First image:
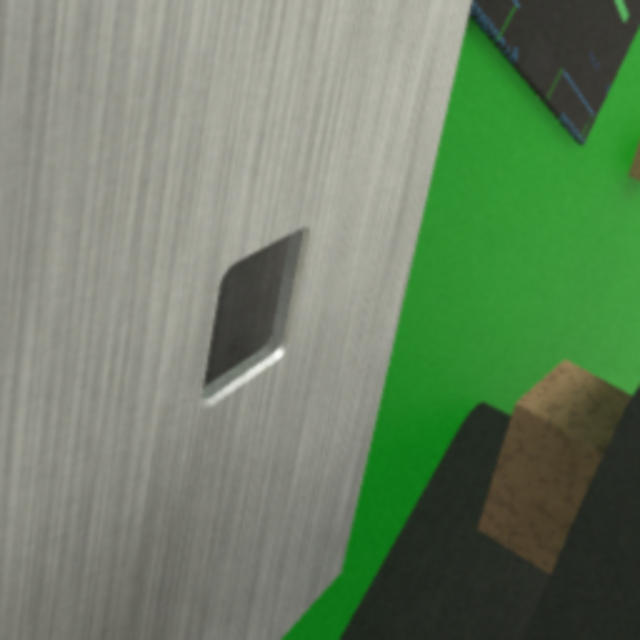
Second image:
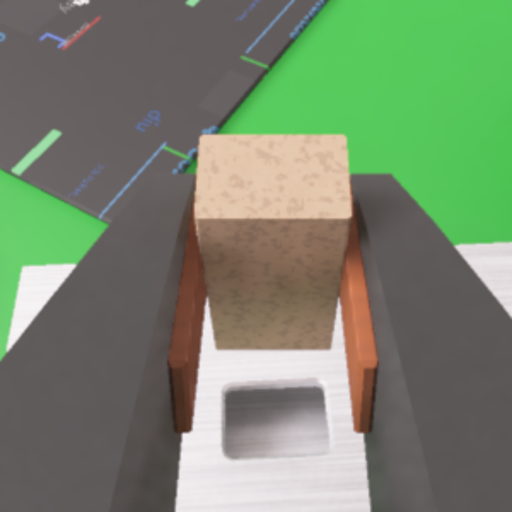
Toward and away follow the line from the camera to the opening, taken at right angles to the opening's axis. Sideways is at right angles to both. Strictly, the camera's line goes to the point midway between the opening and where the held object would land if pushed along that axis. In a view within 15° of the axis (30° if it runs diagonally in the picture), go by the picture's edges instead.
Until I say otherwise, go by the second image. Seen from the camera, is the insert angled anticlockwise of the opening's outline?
No
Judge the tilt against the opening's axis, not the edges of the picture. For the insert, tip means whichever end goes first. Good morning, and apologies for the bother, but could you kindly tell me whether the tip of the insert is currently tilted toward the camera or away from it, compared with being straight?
Away
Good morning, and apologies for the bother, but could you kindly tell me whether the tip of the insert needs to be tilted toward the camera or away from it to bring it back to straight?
Toward
